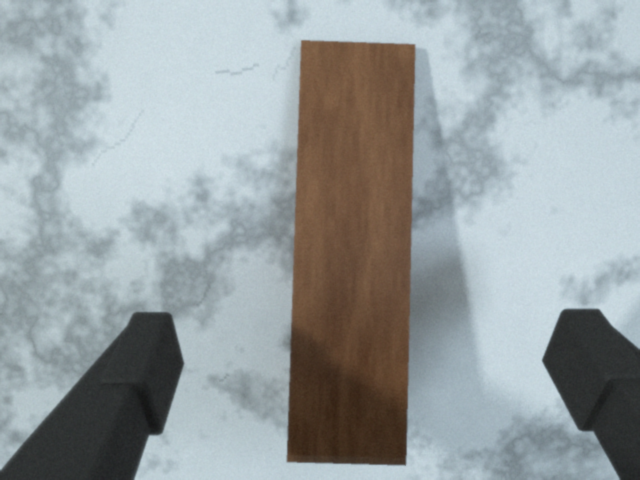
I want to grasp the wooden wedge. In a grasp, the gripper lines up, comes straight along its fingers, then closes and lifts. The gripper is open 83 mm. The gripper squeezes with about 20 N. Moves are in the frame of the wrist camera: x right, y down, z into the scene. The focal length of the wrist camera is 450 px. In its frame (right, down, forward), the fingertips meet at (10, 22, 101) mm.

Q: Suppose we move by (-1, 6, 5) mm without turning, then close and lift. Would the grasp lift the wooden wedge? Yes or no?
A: No
